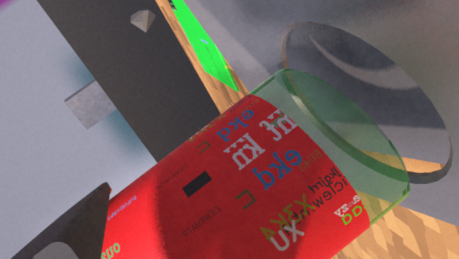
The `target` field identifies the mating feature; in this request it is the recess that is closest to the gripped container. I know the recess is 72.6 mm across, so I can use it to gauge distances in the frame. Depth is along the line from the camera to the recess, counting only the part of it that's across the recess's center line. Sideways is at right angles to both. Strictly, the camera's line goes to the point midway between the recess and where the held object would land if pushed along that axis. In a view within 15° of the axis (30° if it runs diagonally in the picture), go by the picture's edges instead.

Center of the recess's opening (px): (345, 103)
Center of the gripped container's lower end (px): (334, 129)
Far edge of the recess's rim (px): (317, 126)
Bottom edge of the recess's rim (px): (423, 178)
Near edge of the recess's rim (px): (390, 64)
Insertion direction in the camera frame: [0.81, -0.58, 0.10]
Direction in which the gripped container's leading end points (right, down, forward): [0.80, -0.60, 0.04]
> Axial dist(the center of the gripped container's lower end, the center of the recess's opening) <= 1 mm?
No
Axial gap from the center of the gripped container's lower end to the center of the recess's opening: 9.9 mm
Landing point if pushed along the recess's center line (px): (353, 114)
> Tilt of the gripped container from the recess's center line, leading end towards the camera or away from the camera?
Towards
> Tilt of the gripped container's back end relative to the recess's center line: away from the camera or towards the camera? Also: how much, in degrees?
4° away
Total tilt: 4°
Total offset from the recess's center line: 5.5 mm
